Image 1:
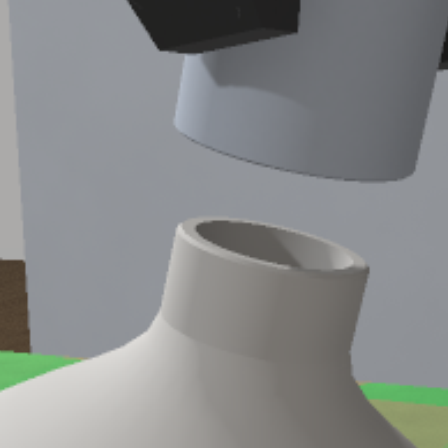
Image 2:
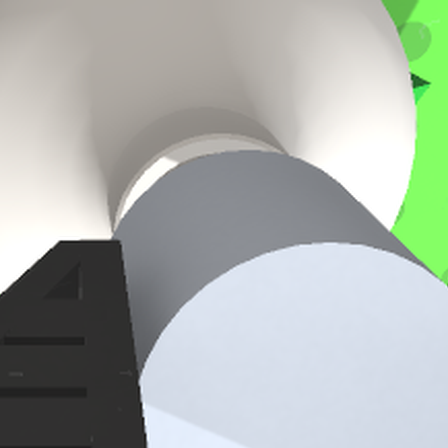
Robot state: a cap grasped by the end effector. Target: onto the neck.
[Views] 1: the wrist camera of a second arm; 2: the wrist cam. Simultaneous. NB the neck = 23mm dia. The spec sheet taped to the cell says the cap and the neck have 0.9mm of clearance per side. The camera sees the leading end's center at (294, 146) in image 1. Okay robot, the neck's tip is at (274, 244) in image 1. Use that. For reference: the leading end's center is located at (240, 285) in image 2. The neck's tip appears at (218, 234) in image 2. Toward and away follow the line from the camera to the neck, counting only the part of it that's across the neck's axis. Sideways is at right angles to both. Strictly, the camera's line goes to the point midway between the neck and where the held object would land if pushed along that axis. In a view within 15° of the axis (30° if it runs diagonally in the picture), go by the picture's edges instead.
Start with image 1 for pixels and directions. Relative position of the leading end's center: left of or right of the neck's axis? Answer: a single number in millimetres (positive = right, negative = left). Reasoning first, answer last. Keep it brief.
Leading end at (294, 146), neck at (274, 244)
Gap along the axis ≈ 11.6 mm
Pushed straight on, it lands at (273, 244)
Its miss has a component of 1.0 px left
Scale that way ≈ 8.58 px/mm
Offset = 1.0 / 8.58 = 0.1 mm
Final answer: -0.1
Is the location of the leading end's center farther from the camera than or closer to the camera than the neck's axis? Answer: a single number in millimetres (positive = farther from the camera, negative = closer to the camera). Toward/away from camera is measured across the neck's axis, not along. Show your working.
Image 1: leading end at (294, 146), neck at (274, 244)
Image 2: leading end at (240, 285), neck at (218, 234)
Let g be the gap along the axis, d the offset away from image 1's camera, and s the offset to the right in image 1
s ≈ -0.1 mm
In image 1 it looks 11.3 mm out along the axis: 0.98 g + 0.22 d = 11.3
In image 2 it looks -0.1 mm across the axis (right is positive): -0.95 d - 0.31 s = -0.1
Solving: g = 11.5 mm, d = 0.1 mm
Final answer: 0.1
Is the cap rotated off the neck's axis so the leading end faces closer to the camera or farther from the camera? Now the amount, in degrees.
3 degrees farther
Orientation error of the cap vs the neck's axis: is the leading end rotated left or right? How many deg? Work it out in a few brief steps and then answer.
Leading end at (294, 146)
10 mm back along its center line: (311, 59)
If it were straight, that would be at (313, 59)
The difference has a component of 2.0 px left
At about 8.91 px/mm, that's 2.0 / 8.91 = 0.2 mm
Its rear end leans asin(0.2 / 10) = 1° that way, so its leading end points right
Final answer: 1 degree right
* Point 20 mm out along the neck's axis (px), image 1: (311, 74)
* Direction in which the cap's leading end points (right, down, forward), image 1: [-0.19, 0.92, 0.33]
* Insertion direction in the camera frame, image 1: [-0.22, 0.93, 0.28]
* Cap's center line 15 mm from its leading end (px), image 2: (287, 368)
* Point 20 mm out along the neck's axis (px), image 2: (260, 328)
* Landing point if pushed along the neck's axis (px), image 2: (218, 236)
